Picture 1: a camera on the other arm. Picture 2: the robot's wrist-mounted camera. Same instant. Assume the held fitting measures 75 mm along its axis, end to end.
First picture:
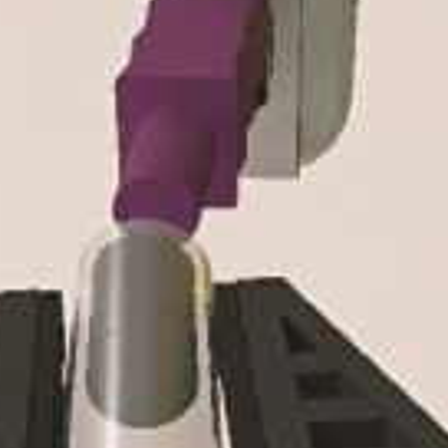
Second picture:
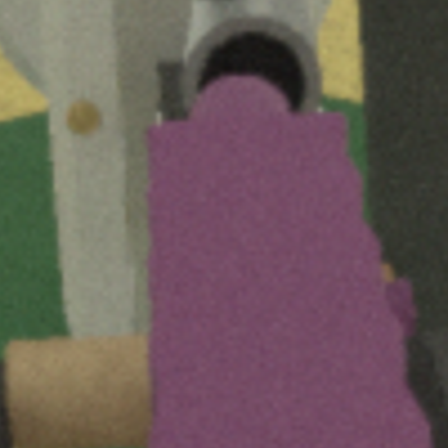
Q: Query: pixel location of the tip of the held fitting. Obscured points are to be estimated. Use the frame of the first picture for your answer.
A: (155, 214)

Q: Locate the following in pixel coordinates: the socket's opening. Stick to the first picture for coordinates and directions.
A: (143, 278)

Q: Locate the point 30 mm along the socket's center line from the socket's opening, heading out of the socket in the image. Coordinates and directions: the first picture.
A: (144, 140)

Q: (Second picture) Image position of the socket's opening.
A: (252, 86)

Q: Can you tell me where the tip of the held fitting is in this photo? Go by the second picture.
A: (239, 123)

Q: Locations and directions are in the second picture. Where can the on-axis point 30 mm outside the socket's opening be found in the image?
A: (254, 158)

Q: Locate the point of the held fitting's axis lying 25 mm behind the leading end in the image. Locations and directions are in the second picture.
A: (253, 233)

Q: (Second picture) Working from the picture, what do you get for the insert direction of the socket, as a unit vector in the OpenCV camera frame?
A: [0.03, -0.35, 0.93]

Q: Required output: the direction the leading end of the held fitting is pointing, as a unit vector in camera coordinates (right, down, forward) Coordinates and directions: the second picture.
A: [-0.02, -0.48, 0.88]

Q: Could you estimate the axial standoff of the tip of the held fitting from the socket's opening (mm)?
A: 10.5

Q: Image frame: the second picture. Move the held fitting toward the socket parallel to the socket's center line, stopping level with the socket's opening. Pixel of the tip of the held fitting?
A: (239, 100)

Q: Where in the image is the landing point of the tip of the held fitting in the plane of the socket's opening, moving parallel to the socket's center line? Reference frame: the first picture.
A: (155, 267)

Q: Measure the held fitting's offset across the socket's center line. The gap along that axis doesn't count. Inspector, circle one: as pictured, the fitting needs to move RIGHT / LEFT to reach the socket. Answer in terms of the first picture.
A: Left

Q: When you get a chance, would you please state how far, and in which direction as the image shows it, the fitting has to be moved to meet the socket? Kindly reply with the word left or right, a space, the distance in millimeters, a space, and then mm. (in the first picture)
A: left 1.2 mm

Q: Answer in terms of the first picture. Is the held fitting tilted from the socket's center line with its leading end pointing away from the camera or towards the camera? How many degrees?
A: 2° towards

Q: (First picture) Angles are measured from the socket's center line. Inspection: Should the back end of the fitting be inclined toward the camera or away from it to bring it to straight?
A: The back end should be inclined 2° toward the camera.

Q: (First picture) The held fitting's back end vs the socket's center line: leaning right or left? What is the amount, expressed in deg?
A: 8° right

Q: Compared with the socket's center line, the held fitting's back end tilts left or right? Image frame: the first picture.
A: Right

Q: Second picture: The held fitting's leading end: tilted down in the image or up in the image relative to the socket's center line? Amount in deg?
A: 8° up

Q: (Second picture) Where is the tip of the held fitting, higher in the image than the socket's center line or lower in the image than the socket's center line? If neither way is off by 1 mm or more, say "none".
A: Lower

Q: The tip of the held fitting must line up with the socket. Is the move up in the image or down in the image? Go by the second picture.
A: Up
